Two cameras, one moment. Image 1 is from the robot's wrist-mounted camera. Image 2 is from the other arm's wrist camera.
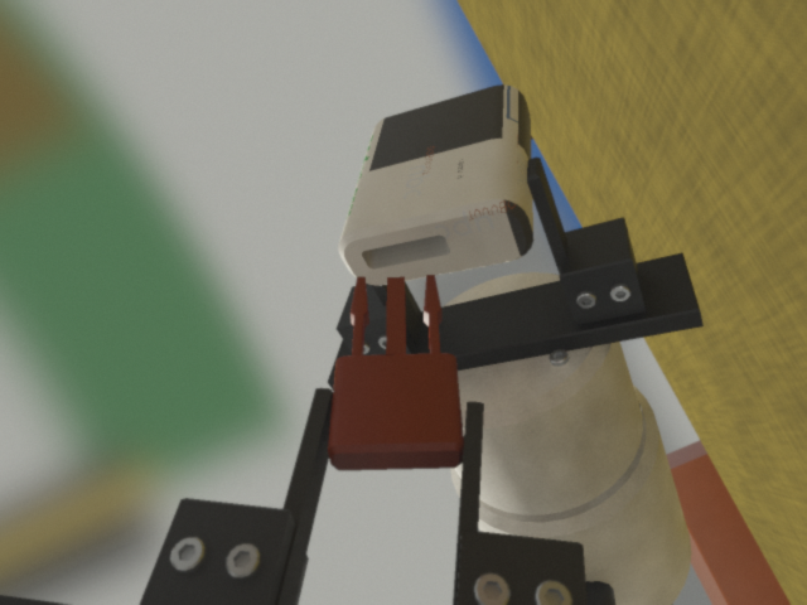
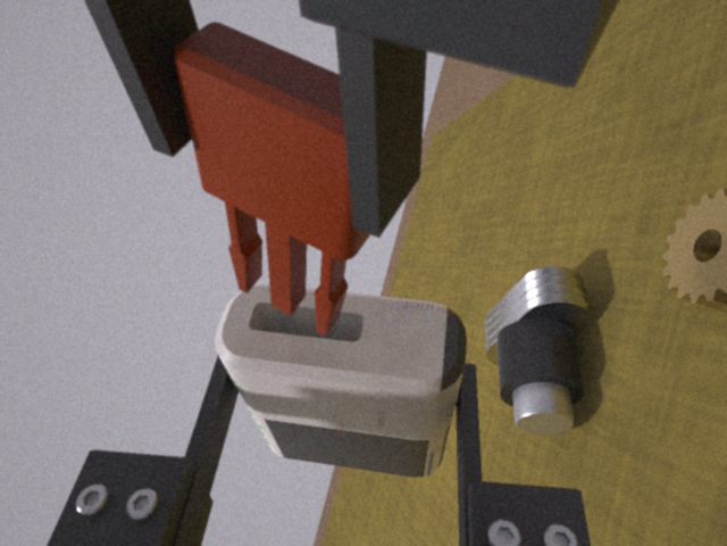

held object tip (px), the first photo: [396, 283]
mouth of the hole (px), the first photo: [405, 252]
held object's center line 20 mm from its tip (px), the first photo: [396, 351]
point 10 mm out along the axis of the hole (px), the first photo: [399, 283]
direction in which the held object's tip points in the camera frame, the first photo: [-0.01, -0.70, 0.71]
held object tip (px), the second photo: [288, 302]
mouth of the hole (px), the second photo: [306, 321]
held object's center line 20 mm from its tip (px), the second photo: [286, 226]
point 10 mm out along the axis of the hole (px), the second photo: [298, 290]
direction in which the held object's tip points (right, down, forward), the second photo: [-0.10, 0.56, 0.82]
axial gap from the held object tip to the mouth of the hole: 8.2 mm
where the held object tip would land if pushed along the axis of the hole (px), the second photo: [295, 327]
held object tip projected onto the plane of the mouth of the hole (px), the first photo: [401, 258]
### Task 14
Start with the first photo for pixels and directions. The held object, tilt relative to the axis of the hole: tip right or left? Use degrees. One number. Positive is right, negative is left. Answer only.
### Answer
-7
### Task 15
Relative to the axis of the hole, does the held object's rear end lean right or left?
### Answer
right
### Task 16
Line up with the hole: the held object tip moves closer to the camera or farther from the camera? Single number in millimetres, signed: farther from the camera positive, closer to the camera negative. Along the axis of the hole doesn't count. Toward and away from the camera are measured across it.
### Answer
-2.0
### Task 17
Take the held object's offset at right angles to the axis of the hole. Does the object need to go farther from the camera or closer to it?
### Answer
Closer to the camera, by 2.0 mm.
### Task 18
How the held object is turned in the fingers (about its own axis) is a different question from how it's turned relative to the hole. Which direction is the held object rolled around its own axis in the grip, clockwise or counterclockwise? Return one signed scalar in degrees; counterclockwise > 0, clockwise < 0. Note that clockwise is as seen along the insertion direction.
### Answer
0
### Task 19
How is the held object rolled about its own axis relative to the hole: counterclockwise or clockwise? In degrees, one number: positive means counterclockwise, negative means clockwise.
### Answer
-20
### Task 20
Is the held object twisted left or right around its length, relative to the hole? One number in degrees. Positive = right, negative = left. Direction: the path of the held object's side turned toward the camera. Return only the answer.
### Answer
20
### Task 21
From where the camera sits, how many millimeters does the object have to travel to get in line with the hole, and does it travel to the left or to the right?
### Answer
0.7 mm, to the right
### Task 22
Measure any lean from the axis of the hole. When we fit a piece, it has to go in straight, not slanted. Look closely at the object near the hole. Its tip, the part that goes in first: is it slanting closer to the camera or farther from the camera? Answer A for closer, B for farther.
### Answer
B
